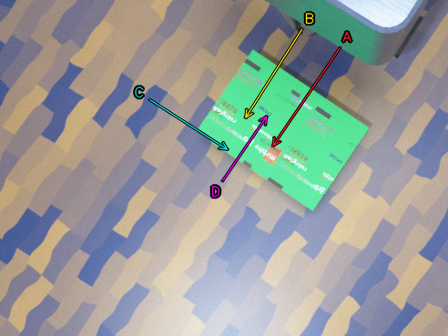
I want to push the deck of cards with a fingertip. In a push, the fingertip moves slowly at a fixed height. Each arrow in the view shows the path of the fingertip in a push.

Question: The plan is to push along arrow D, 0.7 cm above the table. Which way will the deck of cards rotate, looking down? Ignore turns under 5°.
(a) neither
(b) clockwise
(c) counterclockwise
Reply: b
